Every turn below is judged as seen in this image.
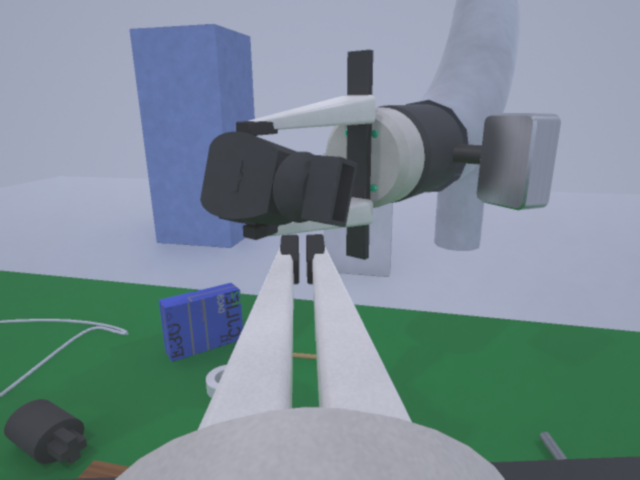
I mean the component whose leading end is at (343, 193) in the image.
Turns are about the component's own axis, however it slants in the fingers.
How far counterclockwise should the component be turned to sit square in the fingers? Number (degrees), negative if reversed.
18

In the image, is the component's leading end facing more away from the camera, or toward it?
Toward
